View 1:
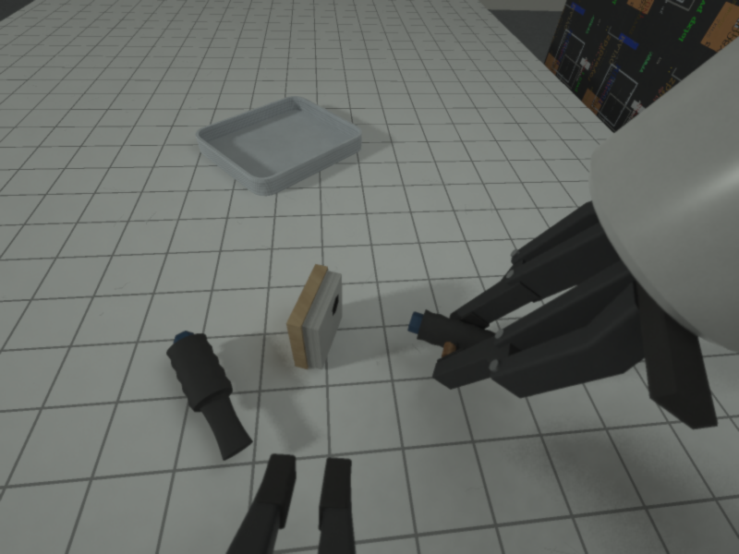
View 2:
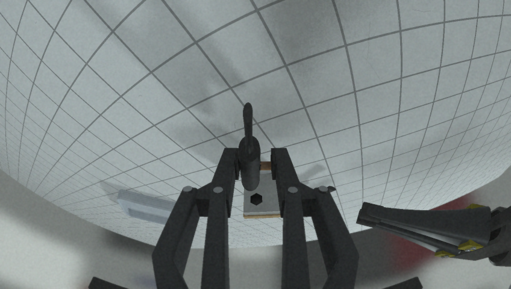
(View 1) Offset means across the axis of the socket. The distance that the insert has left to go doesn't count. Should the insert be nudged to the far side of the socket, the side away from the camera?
Yes

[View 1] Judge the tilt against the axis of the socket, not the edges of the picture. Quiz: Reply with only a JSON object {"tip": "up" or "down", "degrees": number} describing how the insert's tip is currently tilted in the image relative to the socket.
{"tip": "up", "degrees": 5}

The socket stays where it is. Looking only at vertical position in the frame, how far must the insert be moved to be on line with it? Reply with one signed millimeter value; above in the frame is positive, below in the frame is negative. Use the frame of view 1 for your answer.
-1 mm

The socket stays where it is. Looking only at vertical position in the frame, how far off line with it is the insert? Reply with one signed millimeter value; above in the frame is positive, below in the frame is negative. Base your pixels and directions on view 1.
+1 mm

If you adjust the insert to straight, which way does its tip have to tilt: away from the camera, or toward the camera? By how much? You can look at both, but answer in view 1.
Toward the camera, 3 degrees

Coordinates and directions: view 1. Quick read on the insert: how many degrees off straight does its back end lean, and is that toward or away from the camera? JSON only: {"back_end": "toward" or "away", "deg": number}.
{"back_end": "toward", "deg": 3}
